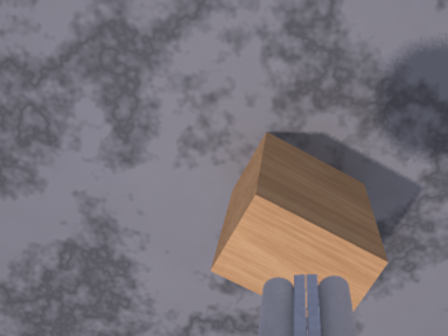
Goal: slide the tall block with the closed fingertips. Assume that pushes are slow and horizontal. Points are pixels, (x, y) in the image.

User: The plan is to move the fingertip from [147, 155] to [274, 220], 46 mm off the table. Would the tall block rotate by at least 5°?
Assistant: No.
